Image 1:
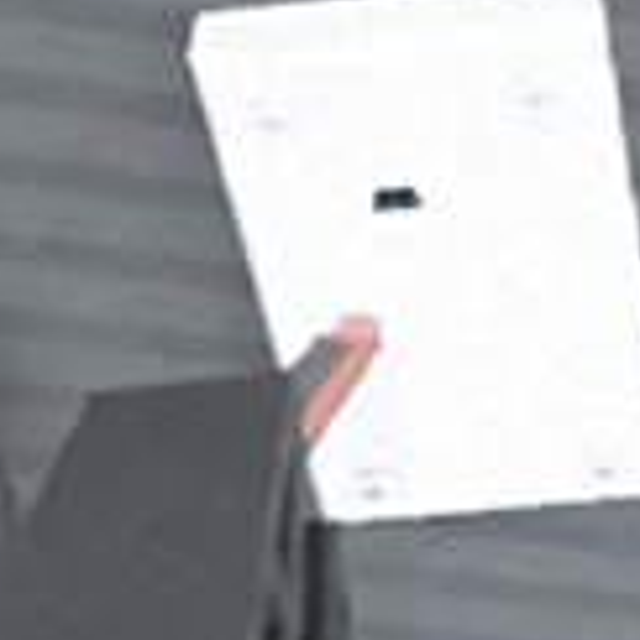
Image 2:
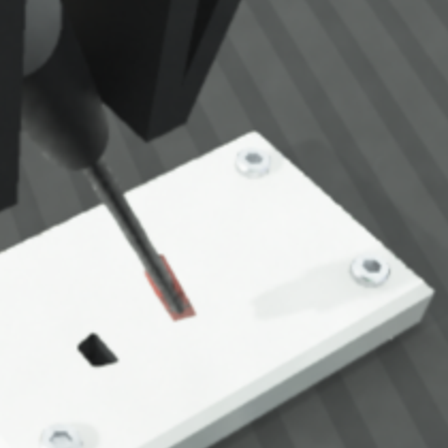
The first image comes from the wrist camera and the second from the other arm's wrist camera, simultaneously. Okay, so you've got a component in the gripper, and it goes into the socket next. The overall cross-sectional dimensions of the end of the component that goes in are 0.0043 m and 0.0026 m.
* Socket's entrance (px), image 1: (395, 199)
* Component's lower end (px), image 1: (361, 325)
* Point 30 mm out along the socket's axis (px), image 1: (371, 473)
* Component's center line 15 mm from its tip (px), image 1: (319, 381)
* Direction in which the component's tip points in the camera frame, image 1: [0.13, -0.19, 0.97]
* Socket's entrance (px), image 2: (95, 351)
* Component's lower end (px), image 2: (177, 304)
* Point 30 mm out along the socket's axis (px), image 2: (121, 129)
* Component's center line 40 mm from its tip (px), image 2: (54, 100)
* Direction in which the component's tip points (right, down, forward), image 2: [0.32, 0.22, 0.92]
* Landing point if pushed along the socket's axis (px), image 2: (168, 346)
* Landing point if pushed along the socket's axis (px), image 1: (367, 267)

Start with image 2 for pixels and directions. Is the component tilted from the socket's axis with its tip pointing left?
No

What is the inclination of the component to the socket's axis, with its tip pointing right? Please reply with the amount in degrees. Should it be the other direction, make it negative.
17

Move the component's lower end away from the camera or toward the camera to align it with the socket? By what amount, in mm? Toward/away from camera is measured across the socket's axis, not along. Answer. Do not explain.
Toward, 2 mm

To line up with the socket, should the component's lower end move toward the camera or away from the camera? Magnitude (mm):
Toward, 2 mm

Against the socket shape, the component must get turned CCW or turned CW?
CCW

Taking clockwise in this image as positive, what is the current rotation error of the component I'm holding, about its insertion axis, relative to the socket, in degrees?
+12°

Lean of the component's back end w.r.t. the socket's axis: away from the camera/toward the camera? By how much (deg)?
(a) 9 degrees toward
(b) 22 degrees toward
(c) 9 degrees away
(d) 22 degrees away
b

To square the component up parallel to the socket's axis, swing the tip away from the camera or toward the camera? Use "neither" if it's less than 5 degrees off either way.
Toward

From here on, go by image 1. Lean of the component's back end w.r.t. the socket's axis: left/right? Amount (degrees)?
Left, 10 degrees

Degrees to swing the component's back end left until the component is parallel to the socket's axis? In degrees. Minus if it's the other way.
-10
